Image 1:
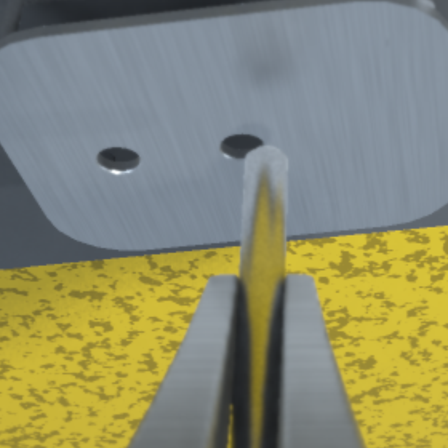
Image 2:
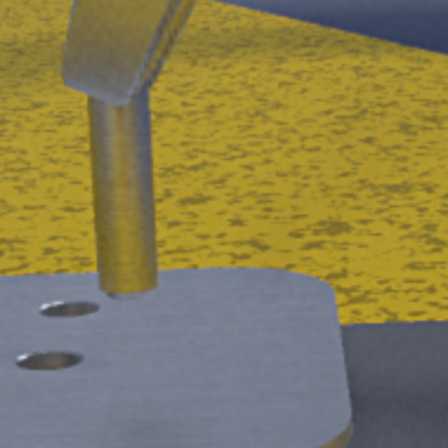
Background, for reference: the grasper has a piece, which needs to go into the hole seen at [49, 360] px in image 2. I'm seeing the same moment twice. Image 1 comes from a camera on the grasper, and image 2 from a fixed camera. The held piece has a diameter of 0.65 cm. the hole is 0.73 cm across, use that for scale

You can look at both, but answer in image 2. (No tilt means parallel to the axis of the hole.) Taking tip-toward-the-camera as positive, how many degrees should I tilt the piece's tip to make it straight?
-1.8 degrees
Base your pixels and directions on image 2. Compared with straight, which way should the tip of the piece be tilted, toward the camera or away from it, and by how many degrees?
Away from the camera, 1.8°
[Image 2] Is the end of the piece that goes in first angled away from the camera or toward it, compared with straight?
toward
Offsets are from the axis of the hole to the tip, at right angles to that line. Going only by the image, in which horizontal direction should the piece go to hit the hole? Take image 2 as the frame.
Leftward
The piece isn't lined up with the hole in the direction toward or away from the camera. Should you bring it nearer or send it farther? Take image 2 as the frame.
Farther
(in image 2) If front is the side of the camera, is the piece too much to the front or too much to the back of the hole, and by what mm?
Too much to the front, 6.8 mm.
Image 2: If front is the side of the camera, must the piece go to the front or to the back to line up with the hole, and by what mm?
To the back, 6.8 mm.
